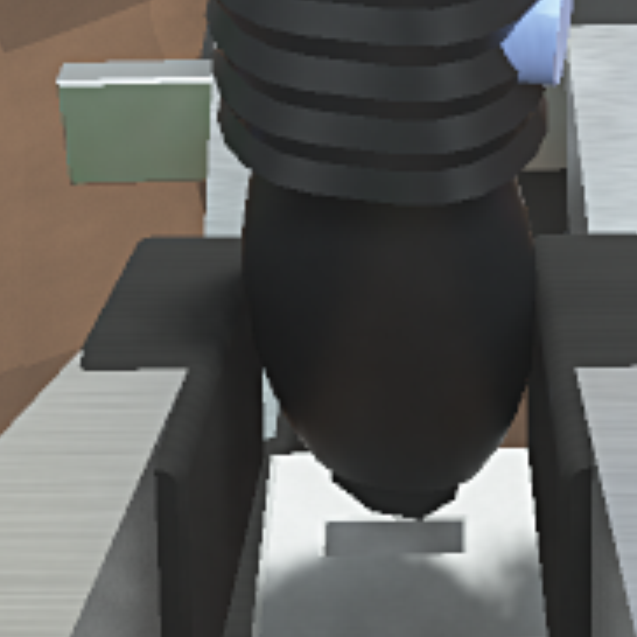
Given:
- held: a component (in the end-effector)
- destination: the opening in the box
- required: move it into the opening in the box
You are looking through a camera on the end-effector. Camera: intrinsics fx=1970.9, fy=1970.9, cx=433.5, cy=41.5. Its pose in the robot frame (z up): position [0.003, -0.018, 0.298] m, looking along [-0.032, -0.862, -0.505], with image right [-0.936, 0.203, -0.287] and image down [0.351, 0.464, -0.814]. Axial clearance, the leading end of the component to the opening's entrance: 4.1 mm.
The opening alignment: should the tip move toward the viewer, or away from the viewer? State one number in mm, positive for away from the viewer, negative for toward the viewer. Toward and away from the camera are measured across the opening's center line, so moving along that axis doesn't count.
2
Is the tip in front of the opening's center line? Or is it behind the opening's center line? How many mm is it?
2 mm in front
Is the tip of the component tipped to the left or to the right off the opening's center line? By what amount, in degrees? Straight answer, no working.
1 deg left
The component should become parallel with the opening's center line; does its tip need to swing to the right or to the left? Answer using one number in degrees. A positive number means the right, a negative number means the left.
1
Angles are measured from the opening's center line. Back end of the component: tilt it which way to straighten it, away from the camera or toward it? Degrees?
Away from the camera, 11°
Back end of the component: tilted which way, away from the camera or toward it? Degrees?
Toward the camera, 11°
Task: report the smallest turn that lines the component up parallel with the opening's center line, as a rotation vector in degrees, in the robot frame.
[11, -1, 3]
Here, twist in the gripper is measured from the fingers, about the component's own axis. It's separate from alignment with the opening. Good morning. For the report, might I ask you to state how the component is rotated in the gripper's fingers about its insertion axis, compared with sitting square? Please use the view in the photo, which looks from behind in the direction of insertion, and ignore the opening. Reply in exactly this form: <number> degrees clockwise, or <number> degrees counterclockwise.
11 degrees clockwise
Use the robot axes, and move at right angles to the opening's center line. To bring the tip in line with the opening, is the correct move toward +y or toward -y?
-y
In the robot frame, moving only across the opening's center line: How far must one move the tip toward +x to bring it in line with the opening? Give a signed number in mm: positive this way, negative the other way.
0
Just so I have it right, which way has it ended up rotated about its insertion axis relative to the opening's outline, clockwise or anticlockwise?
Clockwise
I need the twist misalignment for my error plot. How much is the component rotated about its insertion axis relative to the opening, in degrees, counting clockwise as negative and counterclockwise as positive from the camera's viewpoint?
-11°
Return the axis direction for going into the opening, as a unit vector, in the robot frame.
[0.25, -0.03, -0.97]
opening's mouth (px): (394, 535)
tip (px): (397, 510)
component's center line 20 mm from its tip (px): (391, 334)
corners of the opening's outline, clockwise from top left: (326, 520), (463, 516), (463, 550), (323, 554)
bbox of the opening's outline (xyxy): [323, 516, 463, 554]
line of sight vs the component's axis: 35 deg
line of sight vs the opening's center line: 46 deg
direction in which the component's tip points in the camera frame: [0.01, 0.75, 0.66]
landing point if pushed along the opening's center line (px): (400, 551)
